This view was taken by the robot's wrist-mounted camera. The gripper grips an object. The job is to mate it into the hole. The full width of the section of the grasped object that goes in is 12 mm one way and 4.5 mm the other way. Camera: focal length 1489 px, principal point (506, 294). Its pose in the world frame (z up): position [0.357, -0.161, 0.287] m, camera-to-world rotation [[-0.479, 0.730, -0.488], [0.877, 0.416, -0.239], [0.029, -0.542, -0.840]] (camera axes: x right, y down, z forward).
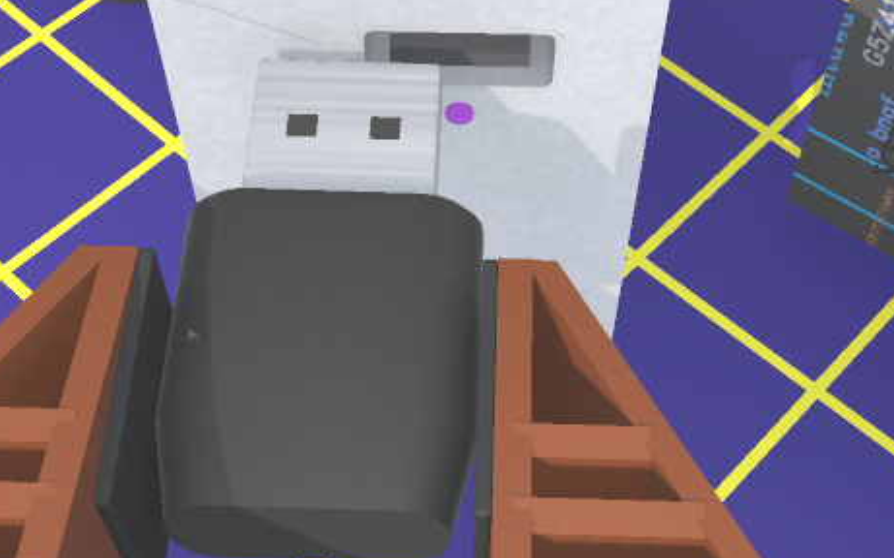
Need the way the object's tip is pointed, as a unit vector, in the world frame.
[-0.89, -0.46, 0.01]
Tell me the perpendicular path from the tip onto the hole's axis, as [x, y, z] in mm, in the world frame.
[-3.4, 6.3, 0.2]
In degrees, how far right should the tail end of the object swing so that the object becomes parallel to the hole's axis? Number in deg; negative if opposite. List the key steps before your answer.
Tip at (352, 81)
30 mm back along its center line: (312, 491)
If it were straight, that would be at (322, 489)
The difference has a component of 9.6 px left
At about 17.95 px/mm, that's 9.6 / 17.95 = 0.5 mm
Its tail end leans asin(0.5 / 30) = 1° that way, so its tip points right
Answer: 1
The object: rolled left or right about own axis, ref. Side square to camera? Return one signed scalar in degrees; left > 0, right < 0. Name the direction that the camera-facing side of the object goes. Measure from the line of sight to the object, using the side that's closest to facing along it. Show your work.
Across its tip, its midline runs from (262, 78) to (442, 84)
Square to the camera, that would run from (262, 71) to (441, 91)
So it's rolled about 7° left
Answer: 7
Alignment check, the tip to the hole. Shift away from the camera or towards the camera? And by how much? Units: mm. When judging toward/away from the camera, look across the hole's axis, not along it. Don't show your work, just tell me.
0.7 mm towards
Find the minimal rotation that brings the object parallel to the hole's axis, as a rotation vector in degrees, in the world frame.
[0, 0, 1]
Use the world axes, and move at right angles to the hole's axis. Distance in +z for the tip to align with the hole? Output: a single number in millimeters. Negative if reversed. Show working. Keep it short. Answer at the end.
Move right ≈ 7.1 mm, along [-0.48, 0.88, -0.06]
Move away from the camera ≈ -0.7 mm, along [0.03, -0.05, -1.00]
z: 7.1 × -0.06 + -0.7 × -1.0 = 0.3 mm
Answer: 0.3
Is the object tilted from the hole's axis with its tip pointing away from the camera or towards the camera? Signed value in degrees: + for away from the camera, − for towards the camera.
-1
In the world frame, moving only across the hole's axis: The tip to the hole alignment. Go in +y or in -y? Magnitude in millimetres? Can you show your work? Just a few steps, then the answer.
Move right ≈ 7.1 mm, along [-0.48, 0.88, -0.06]
Move away from the camera ≈ -0.7 mm, along [0.03, -0.05, -1.00]
y: 7.1 × 0.88 + -0.7 × -0.05 = 6.3 mm
Answer: 6.3 mm +y
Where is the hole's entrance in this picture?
(459, 59)
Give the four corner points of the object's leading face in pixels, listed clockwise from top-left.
(258, 55), (441, 61), (442, 105), (266, 99)
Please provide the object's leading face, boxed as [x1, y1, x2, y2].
[258, 55, 442, 105]
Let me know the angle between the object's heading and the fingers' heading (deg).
0
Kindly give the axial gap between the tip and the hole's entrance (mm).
1.9
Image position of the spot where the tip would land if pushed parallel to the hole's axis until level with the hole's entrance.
(354, 59)
